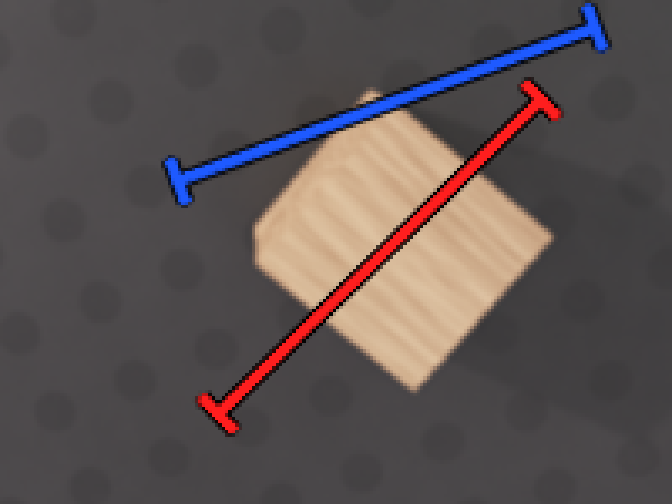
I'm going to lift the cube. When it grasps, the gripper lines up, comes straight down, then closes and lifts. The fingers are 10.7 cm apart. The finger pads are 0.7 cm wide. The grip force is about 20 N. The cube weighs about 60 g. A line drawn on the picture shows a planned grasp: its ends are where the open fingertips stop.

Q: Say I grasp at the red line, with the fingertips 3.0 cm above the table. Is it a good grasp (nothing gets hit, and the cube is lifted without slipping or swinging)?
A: Yes.
